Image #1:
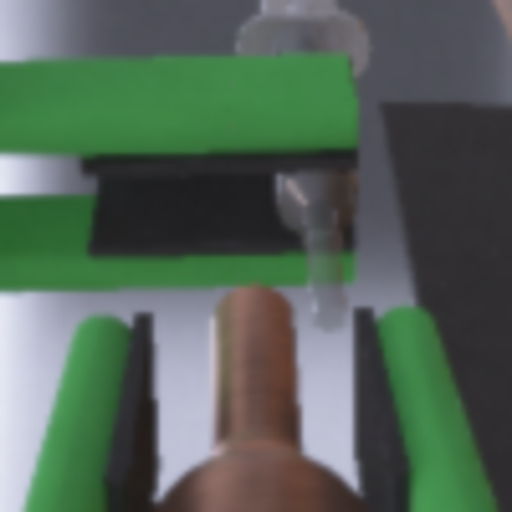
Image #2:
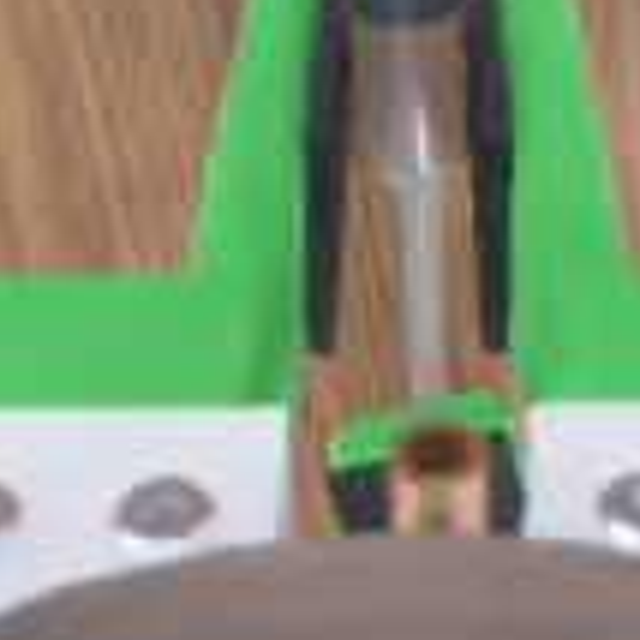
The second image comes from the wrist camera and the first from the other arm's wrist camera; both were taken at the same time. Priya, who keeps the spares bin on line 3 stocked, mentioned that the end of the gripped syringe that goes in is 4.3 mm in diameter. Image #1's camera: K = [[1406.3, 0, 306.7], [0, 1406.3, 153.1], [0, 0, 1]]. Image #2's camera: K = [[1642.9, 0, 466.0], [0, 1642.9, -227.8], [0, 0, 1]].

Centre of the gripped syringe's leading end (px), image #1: (330, 319)
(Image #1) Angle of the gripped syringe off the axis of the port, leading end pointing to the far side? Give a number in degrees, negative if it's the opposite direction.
-1.2
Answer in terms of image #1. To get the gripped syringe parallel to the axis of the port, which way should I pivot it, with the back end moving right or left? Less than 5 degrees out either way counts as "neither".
neither
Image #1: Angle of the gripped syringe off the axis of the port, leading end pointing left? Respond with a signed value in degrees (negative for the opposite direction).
0.1
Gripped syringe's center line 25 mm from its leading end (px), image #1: (318, 200)
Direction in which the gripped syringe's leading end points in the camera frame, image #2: [0.04, 0.96, 0.28]
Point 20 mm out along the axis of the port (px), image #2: (429, 246)
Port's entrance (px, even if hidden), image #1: (254, 318)
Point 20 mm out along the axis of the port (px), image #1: (251, 217)
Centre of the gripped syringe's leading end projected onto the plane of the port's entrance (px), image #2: (428, 391)
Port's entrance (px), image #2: (436, 452)
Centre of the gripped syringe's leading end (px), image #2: (428, 389)
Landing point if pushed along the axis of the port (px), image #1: (330, 320)
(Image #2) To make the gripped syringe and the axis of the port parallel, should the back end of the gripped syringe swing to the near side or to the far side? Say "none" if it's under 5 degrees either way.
none
